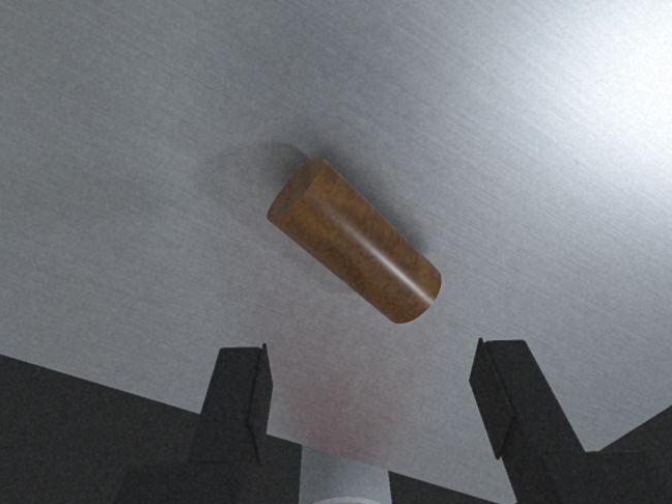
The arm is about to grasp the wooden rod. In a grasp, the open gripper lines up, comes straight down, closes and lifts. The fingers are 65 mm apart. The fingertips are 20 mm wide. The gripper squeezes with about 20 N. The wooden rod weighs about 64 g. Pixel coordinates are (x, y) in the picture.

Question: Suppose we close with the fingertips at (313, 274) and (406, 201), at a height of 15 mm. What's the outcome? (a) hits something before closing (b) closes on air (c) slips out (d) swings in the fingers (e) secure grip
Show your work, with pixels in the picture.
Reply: Way in: clear.
The fingers overlap it by 24 mm from their tips.
Width at the pads: 39 mm
Once gripped, the pads press on it head-on.
Weight: about 64 g
Center of mass: (358, 245), 0 mm horizontally from the middle of where it's gripped
The pads can hold that.
Answer: e
